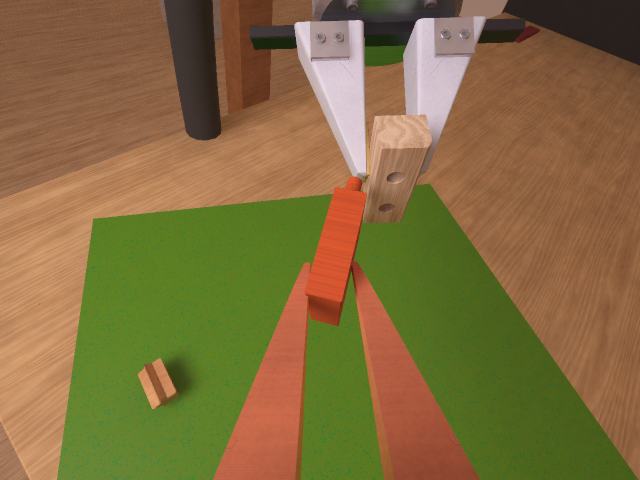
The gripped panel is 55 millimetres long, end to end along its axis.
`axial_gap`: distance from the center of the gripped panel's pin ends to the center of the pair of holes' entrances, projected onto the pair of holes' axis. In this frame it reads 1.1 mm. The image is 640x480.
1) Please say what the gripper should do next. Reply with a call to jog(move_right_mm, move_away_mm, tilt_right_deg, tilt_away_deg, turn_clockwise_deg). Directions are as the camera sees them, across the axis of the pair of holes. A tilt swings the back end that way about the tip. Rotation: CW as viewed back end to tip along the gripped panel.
jog(17.0, 3.6, 15, 2, 0)
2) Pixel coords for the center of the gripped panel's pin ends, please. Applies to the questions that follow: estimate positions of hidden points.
[353, 196]
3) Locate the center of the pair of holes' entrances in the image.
[390, 194]
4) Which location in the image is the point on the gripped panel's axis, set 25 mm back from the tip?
[341, 243]
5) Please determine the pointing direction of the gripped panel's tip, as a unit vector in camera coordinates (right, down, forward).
[0.25, -0.87, 0.42]
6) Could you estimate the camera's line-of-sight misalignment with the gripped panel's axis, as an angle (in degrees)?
56
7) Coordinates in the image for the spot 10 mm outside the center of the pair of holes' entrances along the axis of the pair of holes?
[393, 212]
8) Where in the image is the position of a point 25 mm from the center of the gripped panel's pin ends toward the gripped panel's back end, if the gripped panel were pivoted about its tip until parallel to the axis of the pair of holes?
[357, 244]
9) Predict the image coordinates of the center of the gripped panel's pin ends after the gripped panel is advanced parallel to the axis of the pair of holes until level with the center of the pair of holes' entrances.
[353, 194]
